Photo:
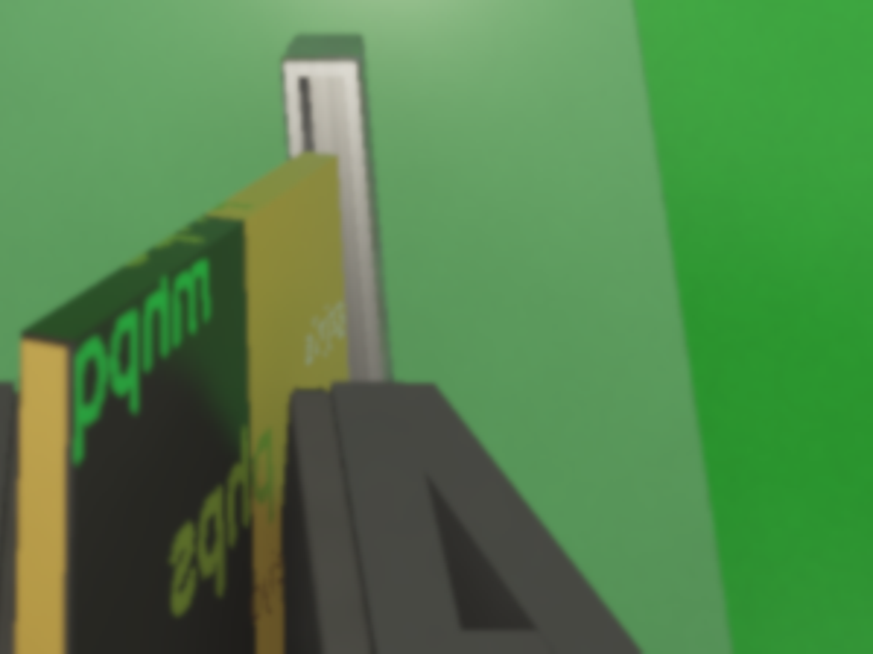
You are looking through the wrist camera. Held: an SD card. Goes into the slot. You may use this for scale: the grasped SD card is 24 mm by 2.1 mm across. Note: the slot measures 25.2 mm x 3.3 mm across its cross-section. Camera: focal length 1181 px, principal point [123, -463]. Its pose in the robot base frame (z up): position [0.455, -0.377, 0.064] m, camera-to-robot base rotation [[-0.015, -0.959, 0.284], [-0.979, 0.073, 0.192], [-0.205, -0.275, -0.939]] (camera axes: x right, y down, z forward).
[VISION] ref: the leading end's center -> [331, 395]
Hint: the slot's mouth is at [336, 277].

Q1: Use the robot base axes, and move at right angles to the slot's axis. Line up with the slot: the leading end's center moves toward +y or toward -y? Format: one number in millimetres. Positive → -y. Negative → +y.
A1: -0.3
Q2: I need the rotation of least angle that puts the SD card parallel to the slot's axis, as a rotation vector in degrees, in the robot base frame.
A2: [14, 0, 0]
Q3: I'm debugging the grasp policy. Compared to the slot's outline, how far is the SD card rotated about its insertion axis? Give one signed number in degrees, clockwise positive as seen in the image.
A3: 2°
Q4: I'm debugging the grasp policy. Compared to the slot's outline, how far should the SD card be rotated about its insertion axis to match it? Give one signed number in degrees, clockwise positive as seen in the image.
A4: -2°
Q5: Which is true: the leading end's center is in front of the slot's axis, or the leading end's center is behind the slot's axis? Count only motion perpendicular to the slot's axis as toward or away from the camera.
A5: Behind
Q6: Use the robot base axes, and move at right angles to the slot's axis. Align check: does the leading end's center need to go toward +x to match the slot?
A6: Yes
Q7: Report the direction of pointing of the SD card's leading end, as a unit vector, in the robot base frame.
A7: [0.00, -0.25, -0.97]
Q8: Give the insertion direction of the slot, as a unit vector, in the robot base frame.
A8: [0.00, 0.00, -1.00]
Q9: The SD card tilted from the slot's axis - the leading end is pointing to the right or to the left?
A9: Right
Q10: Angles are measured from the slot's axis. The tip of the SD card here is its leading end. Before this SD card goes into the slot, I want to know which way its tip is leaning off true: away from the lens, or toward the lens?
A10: Toward the lens
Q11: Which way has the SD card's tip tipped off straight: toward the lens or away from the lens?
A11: Toward the lens, by 2°.
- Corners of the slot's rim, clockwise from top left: [297, 75], [344, 75], [379, 499], [328, 497]
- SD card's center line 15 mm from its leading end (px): [233, 524]
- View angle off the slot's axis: 16°
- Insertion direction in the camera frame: [0.21, 0.28, 0.94]
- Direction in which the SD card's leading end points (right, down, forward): [0.44, 0.25, 0.86]
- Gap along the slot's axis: 16.5 mm
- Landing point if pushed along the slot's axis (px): [341, 295]
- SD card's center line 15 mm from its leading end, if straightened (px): [318, 538]
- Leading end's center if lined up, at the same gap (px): [325, 372]
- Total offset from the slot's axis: 1.1 mm
